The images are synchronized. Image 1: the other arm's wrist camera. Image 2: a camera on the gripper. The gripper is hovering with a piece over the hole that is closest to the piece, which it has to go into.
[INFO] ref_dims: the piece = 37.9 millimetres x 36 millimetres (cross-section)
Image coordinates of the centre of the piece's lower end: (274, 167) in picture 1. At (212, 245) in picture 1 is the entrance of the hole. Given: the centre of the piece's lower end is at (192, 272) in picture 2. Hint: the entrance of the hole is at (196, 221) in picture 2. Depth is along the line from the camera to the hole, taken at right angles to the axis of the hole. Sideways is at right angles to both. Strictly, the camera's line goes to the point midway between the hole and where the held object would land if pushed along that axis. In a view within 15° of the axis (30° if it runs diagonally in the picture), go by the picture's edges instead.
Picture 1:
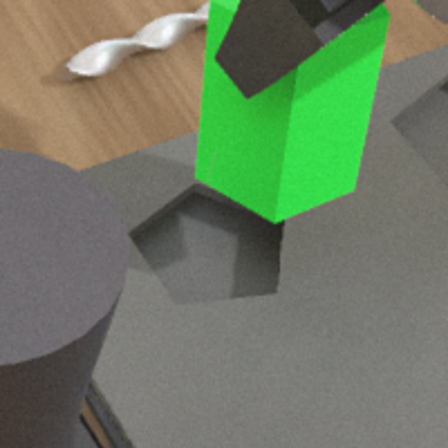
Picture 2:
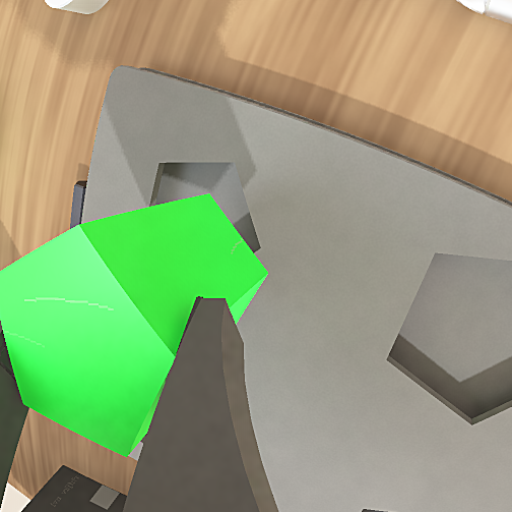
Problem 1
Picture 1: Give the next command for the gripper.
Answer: Swing the piece's tail end 5.8 deg toward the camera, pivoting on its leading end. Roll it 21.5 deg clockwise, as seen from its tail end. Shift the piece 12.2 mm left and 5.9 mm toward the camera. Then slide it straight in.
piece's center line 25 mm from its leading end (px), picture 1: (287, 81)
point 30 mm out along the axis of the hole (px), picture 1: (223, 162)
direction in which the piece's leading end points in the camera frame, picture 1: [-0.07, 0.67, 0.74]
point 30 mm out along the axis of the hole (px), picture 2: (139, 249)
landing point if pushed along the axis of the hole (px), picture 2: (232, 245)
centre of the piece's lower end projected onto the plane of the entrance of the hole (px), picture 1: (262, 235)
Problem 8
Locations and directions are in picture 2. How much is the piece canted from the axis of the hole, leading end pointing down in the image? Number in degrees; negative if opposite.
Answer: 2.2
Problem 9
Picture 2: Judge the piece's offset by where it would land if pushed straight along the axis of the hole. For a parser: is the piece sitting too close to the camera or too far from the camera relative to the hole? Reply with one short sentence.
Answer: It is too close to the camera.
